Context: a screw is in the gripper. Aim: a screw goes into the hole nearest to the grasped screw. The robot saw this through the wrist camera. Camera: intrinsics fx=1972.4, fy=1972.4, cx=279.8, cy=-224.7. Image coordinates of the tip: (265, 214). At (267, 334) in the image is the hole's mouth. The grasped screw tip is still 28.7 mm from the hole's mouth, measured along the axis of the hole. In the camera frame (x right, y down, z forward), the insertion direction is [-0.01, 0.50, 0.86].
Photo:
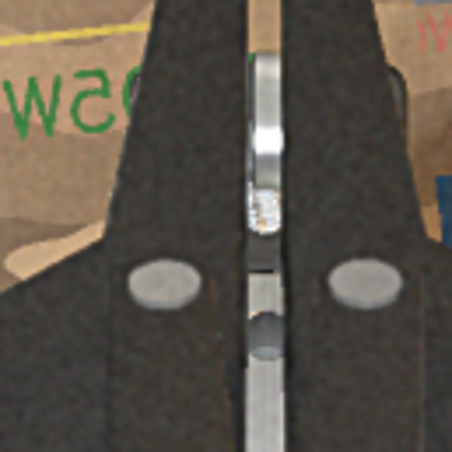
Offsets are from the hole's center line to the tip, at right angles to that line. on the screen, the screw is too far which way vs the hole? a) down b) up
b

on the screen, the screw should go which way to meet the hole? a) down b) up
a
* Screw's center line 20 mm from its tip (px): (265, 145)
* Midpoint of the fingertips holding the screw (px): (264, 94)
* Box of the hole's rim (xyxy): [243, 310, 290, 357]
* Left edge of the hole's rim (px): (243, 334)
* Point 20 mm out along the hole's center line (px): (267, 283)
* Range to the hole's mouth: 22.5 cm
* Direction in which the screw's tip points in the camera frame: [-0.01, 0.50, 0.86]
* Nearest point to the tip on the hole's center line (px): (267, 258)
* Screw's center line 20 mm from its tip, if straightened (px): (265, 145)
